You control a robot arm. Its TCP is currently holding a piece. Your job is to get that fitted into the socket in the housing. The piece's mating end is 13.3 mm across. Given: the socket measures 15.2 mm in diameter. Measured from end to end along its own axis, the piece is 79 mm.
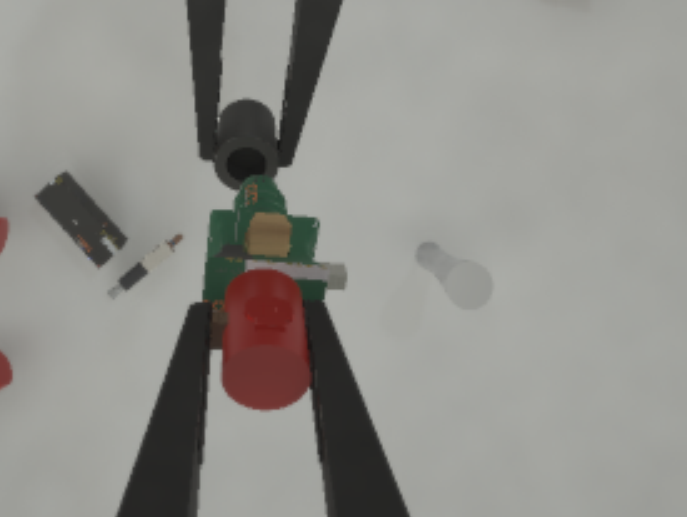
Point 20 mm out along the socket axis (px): (246, 195)
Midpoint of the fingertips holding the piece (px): (257, 308)
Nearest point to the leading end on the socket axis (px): (246, 182)
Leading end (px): (259, 189)
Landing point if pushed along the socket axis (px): (258, 171)
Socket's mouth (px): (246, 165)
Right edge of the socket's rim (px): (266, 164)

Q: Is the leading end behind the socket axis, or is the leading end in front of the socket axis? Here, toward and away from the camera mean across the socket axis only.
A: Behind

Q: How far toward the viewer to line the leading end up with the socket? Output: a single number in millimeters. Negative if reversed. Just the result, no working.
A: +3.0
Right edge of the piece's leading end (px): (276, 189)
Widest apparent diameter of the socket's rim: 40 px
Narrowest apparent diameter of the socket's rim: 35 px
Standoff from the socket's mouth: 11.9 mm
